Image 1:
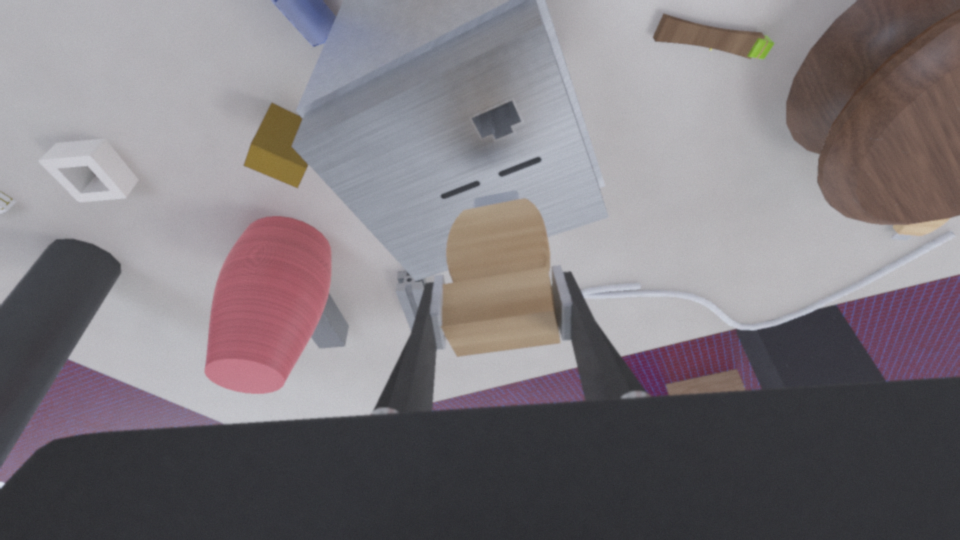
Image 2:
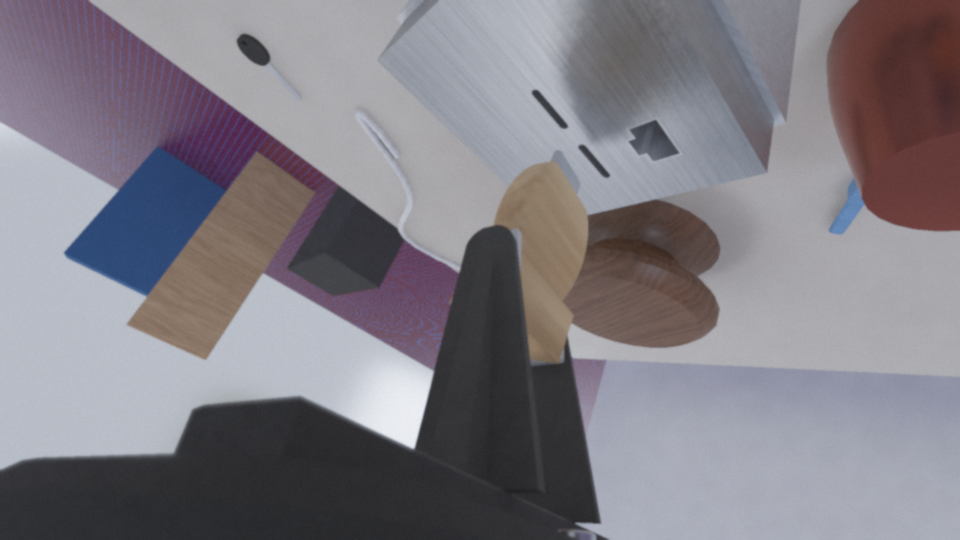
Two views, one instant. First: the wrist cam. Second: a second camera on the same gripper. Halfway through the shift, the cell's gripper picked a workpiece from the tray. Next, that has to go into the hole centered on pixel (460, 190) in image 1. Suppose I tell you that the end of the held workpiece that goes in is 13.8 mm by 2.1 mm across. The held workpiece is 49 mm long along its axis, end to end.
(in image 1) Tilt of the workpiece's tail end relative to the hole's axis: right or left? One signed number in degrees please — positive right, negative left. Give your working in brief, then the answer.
Tip at (495, 196)
30 mm back along its center line: (499, 273)
If it were straight, that would be at (501, 273)
The difference has a component of 2.7 px left
At about 3.92 px/mm, that's 2.7 / 3.92 = 0.7 mm
Its tail end leans asin(0.7 / 30) = 1° that way, so its tip points right
=> -1
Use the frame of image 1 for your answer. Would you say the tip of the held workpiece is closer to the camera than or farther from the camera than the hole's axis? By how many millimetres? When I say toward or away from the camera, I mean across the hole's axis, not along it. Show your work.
Image 1: tip at (495, 196), hole at (460, 190)
Image 2: tip at (568, 168), hole at (550, 109)
Let g be the gap along the axis, d the offset away from image 1's camera, and s the offset to the right in image 1
s ≈ 11.0 mm
In image 1 it looks 1.8 mm out along the axis: 0.64 g + 0.77 d - 0.04 s = 1.8
In image 2 it looks 10.2 mm across the axis (right is positive): -0.84 d + 0.54 s = 10.2
Solving: g = 9.6 mm, d = -5.1 mm
=> 5.1 mm closer
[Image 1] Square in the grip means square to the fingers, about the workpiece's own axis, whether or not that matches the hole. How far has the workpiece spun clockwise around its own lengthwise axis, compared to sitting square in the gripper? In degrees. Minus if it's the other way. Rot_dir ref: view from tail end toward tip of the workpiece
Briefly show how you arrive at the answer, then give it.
Across its tip, its midline runs from (475, 200) to (517, 192)
Square in the fingers, that would run from (474, 197) to (517, 195)
So it's rolled about 9° counterclockwise
=> -9
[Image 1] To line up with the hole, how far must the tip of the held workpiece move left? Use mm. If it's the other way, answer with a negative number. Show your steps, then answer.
Tip at (495, 196), hole at (460, 190)
Gap along the axis ≈ 9.7 mm
Pushed straight in, it lands at (494, 176)
Its miss has a component of 34.7 px right
Scale that way ≈ 3.16 px/mm
Offset = 34.7 / 3.16 = 11.0 mm
=> 11.0
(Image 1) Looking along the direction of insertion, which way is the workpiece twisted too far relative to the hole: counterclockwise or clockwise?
clockwise
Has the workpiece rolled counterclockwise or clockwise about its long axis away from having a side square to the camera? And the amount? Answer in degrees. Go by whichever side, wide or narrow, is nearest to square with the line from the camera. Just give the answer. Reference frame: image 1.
11° counterclockwise
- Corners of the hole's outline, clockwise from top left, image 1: (439, 194), (478, 179), (481, 185), (442, 200)
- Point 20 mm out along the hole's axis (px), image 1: (460, 234)
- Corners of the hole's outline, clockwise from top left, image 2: (529, 92), (537, 88), (569, 126), (562, 129)
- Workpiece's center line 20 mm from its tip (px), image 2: (545, 228)
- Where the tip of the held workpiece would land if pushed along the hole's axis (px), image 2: (578, 141)
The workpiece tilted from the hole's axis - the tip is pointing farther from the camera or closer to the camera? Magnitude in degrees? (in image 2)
1° farther
